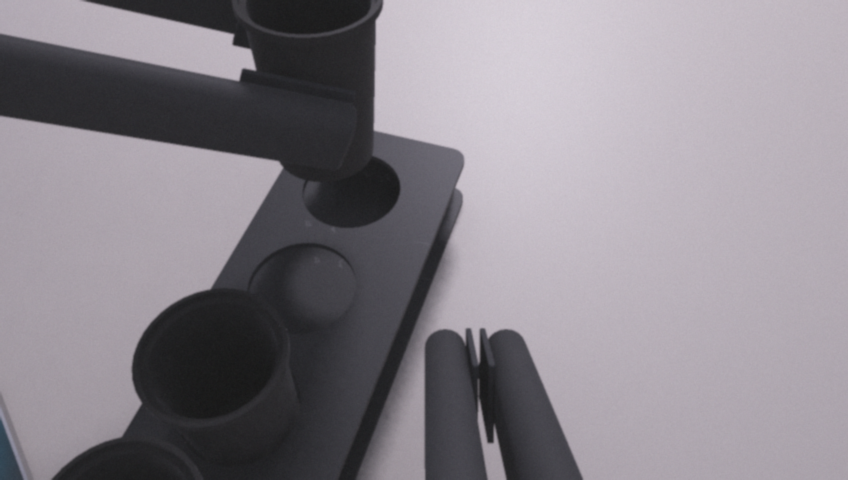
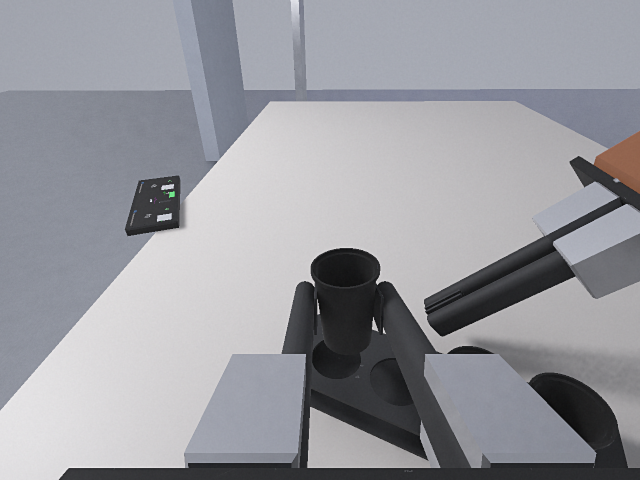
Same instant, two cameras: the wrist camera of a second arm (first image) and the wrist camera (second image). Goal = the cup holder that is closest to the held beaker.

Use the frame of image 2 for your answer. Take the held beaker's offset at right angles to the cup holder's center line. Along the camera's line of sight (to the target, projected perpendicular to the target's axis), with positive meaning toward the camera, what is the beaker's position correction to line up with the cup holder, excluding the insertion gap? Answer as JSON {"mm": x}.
{"mm": -4}
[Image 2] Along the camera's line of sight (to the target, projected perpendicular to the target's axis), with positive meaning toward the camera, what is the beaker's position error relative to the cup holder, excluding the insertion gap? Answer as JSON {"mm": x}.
{"mm": 4}
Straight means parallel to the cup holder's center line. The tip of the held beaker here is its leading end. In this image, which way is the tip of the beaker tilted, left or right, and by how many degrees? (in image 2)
Right, 3 degrees
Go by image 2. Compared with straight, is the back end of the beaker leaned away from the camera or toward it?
Away from the camera
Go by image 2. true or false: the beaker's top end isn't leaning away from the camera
false
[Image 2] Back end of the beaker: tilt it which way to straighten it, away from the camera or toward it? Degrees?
Toward the camera, 3°
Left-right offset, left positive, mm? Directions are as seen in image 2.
-5 mm
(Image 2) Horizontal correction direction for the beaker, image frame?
left
